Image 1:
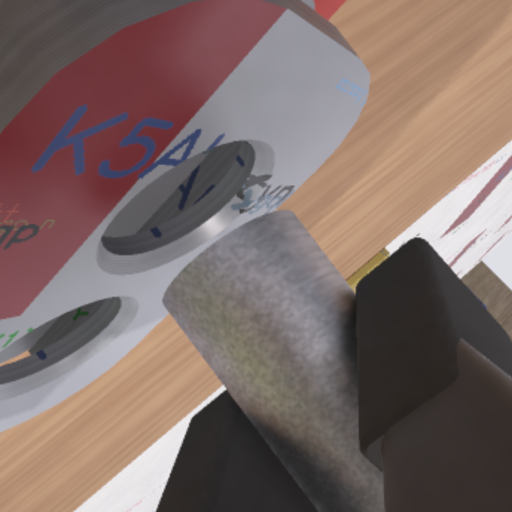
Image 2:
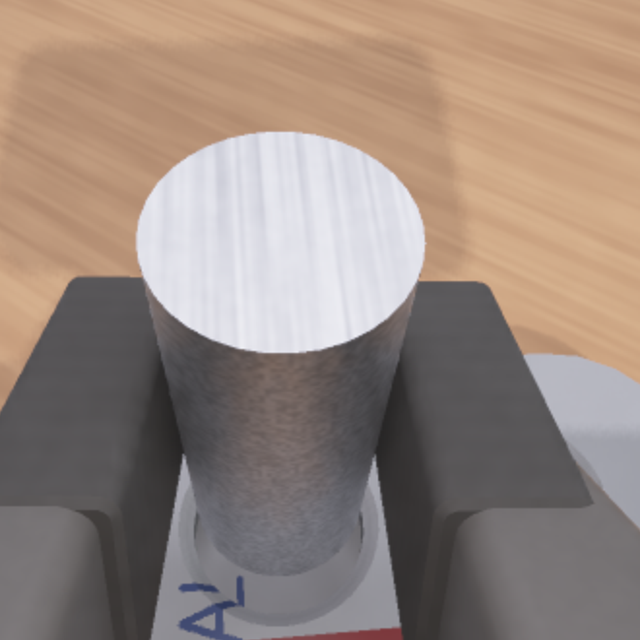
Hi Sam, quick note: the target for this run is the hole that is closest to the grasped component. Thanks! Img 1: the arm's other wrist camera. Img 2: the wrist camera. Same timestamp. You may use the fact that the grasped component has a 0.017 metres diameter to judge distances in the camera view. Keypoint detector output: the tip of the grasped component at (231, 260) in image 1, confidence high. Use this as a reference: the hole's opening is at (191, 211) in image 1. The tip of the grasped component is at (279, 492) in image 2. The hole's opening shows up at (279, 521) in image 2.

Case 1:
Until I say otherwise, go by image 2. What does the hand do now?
It's lined up and straight, so push it straight in.
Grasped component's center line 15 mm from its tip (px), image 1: (315, 371)
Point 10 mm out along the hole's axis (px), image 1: (247, 285)
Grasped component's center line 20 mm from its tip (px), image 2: (280, 401)
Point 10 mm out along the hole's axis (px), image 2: (279, 486)
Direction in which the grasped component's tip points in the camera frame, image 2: [-0.04, 0.57, 0.82]
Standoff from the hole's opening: 7 mm
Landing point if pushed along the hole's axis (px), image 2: (279, 515)
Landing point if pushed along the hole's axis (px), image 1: (194, 212)
